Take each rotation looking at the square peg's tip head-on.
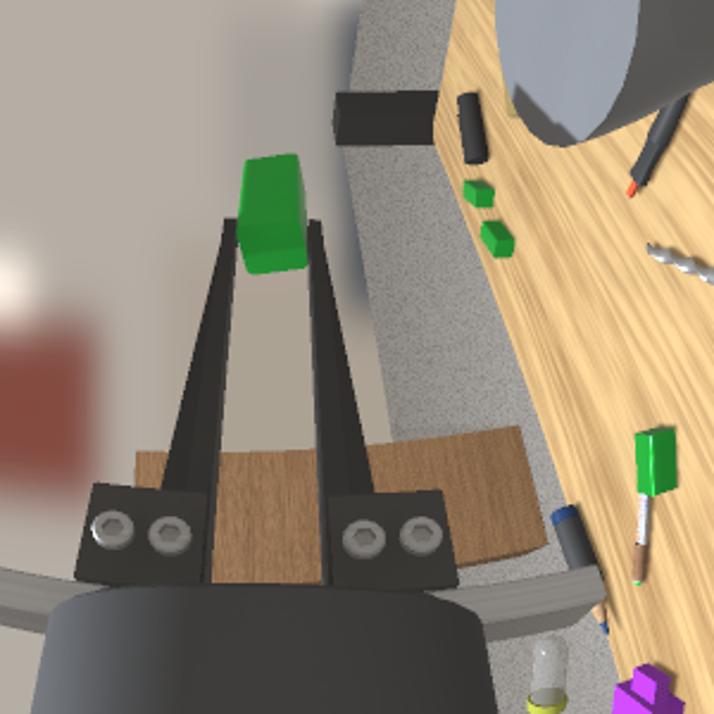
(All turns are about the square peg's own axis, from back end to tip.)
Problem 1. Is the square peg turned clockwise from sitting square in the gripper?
yes
